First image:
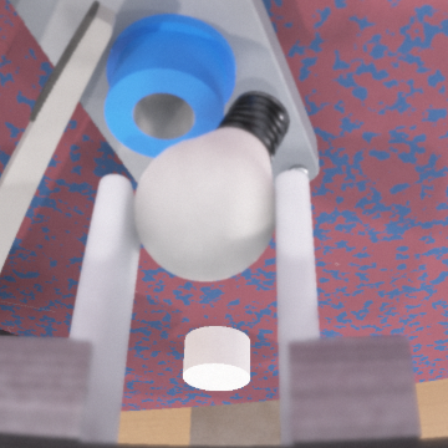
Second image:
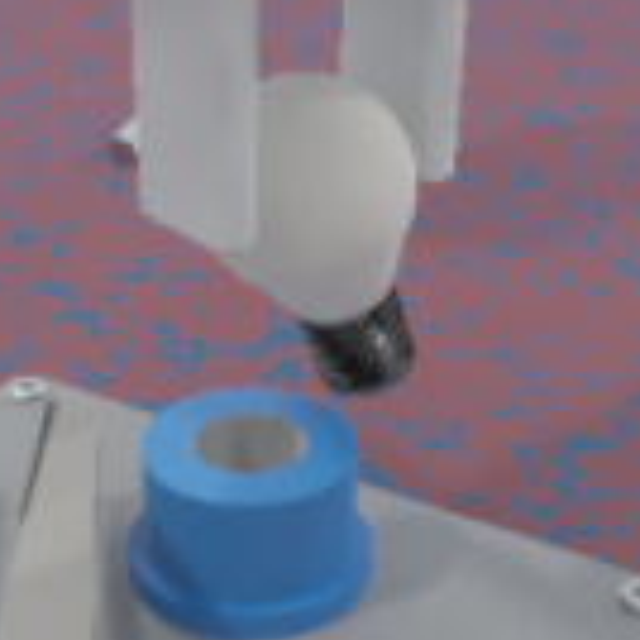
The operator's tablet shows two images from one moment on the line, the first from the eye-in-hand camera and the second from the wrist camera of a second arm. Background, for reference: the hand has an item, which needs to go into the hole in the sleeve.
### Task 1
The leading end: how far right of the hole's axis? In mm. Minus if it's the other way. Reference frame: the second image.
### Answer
13

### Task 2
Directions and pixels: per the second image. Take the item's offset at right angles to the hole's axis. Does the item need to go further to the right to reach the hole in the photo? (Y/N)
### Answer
N

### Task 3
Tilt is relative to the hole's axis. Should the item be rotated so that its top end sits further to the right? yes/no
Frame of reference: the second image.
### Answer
yes

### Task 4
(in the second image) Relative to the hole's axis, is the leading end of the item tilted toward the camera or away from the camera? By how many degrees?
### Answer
Away, 12.6 deg

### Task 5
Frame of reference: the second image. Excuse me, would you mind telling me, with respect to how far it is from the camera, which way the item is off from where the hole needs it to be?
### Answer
Too far from the camera

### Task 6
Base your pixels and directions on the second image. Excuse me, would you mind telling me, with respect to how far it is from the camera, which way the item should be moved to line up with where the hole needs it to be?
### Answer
Nearer the camera
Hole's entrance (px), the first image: (163, 116)
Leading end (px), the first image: (261, 114)
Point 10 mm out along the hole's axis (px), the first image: (157, 152)
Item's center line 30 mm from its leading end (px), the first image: (196, 225)
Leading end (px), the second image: (368, 363)
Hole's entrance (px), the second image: (249, 442)
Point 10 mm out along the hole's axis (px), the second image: (248, 363)
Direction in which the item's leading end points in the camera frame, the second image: [0.31, 0.71, 0.63]
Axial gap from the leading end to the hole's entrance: 2 mm
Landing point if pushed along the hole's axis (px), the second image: (367, 379)
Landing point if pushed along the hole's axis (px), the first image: (261, 107)

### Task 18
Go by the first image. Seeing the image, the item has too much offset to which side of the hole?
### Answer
The right

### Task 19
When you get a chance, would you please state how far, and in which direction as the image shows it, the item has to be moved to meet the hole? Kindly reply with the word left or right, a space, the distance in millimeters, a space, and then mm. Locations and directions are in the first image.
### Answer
left 19 mm
